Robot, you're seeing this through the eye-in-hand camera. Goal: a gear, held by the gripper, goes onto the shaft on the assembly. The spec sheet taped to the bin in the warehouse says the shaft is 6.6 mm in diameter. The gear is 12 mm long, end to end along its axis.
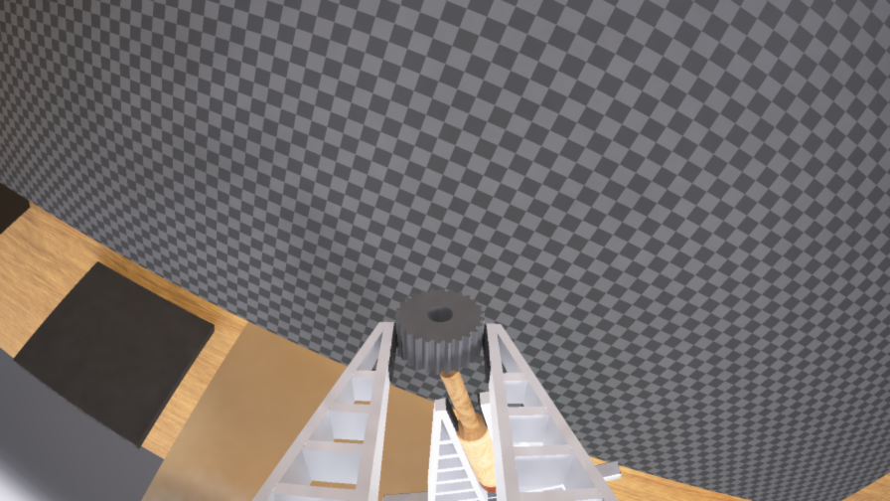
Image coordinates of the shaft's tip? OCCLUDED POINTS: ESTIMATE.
[448, 369]
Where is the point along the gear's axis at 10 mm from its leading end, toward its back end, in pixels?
[440, 318]
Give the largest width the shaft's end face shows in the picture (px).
19
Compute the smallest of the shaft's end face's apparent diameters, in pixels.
15
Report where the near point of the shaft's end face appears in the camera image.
[451, 376]
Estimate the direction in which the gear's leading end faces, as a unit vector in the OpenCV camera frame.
[-0.02, 0.86, 0.51]
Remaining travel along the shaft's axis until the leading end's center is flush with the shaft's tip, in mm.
22 mm
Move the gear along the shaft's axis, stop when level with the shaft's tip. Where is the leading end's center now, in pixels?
[455, 383]
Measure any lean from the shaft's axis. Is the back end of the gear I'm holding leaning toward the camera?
No.
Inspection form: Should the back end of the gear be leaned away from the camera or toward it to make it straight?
The back end should be leaned 7° toward the camera.
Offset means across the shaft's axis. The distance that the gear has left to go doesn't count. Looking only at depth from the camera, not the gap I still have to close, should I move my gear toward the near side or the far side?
Toward the far side.
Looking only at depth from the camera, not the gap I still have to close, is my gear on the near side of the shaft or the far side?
It's on the near side.
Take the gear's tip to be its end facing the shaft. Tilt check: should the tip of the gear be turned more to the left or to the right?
right
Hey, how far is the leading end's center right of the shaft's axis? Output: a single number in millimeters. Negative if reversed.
0
